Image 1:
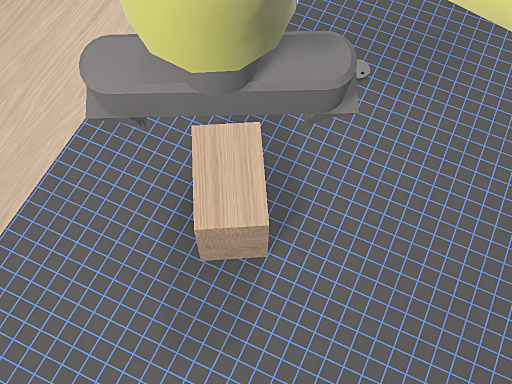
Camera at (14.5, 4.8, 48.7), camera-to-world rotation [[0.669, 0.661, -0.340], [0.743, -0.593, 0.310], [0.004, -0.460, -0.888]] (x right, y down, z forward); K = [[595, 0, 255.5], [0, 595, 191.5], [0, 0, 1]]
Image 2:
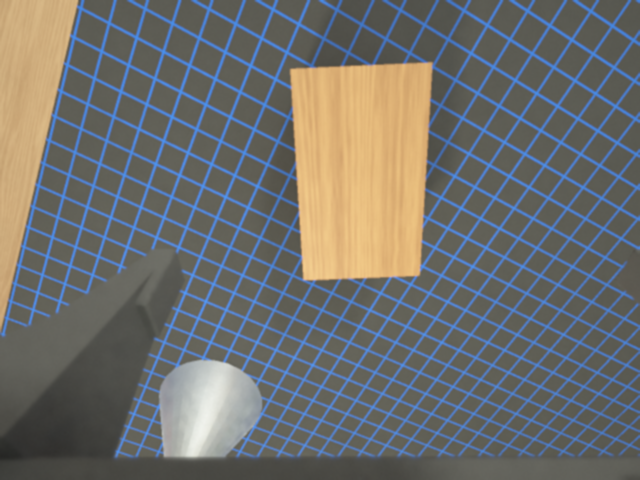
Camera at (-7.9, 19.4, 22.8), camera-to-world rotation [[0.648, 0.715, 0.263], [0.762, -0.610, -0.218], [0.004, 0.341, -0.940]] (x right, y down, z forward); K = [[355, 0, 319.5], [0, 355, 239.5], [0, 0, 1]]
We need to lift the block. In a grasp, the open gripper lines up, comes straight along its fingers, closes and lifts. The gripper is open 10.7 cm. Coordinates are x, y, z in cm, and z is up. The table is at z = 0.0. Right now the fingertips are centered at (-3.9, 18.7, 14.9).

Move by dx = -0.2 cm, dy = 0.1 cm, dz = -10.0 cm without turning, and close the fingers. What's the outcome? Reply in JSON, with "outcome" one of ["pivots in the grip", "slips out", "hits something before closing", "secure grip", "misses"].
{"outcome": "secure grip"}
